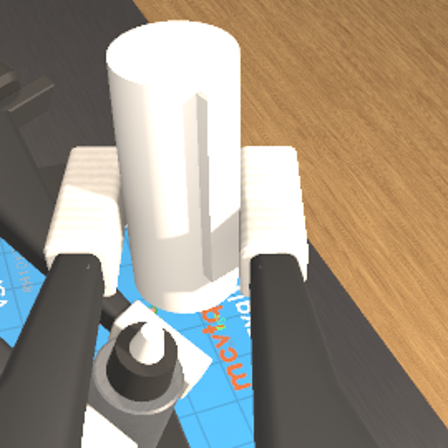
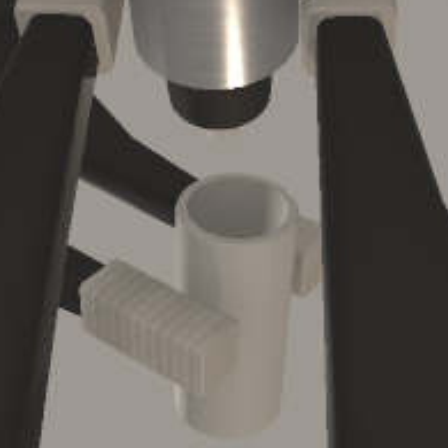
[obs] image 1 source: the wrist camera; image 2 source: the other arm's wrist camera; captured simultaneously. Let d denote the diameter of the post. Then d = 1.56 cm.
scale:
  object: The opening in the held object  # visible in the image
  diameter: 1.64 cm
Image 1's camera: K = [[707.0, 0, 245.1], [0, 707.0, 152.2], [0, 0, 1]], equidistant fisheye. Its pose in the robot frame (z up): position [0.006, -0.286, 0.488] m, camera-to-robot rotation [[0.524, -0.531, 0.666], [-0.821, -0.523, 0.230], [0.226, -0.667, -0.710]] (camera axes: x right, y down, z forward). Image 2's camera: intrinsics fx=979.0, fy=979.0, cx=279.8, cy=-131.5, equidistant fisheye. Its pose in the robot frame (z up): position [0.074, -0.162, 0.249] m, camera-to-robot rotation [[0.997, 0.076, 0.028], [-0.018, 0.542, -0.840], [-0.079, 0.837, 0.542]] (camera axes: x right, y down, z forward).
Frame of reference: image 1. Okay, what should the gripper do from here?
Swing the held object's tail end 16° to the right and 2° nearer to the camera, pivoting on its leading end. Move the held object 2.5 mm to the left and 0.7 mm nearer to the camera. Then push it straight on.
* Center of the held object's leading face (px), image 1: [186, 274]
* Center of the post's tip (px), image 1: [152, 331]
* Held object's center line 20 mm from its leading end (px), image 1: [180, 194]
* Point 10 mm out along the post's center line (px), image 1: [161, 306]
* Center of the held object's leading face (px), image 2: [237, 207]
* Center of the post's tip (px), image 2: [222, 128]
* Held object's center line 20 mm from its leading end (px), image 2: [233, 296]
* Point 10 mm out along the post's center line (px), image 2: [224, 171]
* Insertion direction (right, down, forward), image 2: [0.00, -0.84, -0.55]
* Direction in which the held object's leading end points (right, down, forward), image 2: [0.06, -0.95, -0.30]
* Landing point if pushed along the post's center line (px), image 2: [233, 117]
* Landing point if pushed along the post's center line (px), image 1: [164, 333]
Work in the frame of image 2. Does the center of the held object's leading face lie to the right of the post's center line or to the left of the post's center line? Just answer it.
Right
